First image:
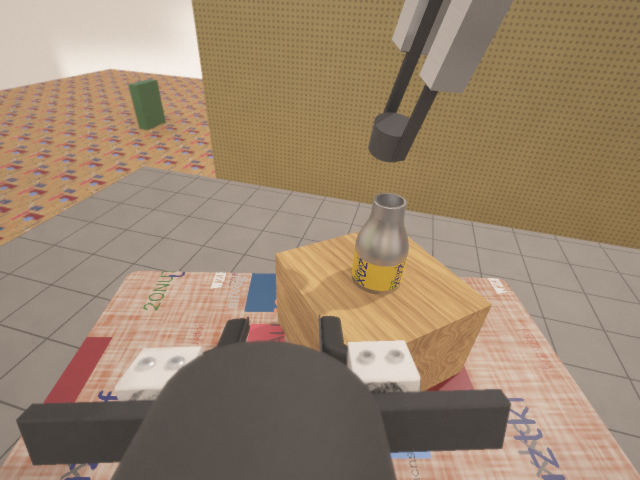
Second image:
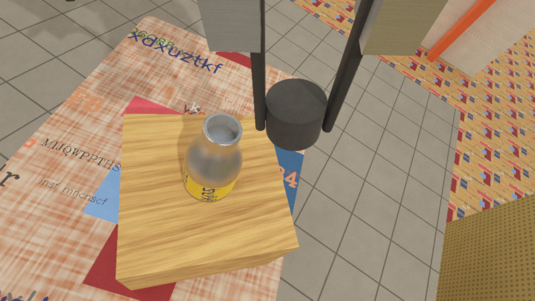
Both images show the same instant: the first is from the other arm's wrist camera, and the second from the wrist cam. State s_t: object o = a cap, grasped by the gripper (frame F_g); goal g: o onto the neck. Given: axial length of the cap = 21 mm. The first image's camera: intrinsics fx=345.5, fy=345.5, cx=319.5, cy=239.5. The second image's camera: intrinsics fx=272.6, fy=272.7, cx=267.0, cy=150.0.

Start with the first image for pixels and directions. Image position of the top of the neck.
(390, 200)
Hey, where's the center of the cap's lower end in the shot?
(387, 150)
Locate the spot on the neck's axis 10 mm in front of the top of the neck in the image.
(392, 186)
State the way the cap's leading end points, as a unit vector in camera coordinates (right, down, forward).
[-0.09, 0.61, 0.79]
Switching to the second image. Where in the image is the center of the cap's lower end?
(292, 128)
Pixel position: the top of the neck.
(223, 128)
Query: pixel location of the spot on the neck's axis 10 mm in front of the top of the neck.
(226, 117)
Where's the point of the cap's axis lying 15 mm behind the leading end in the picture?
(295, 108)
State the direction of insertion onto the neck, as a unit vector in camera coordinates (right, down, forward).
[-0.29, 0.50, 0.82]
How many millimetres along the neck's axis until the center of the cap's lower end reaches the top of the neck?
22 mm
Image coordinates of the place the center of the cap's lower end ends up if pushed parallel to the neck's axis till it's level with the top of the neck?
(278, 150)
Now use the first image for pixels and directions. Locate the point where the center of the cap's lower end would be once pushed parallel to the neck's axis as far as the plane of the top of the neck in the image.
(382, 178)
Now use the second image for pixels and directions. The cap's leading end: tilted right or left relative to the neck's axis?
right
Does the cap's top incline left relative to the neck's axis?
yes
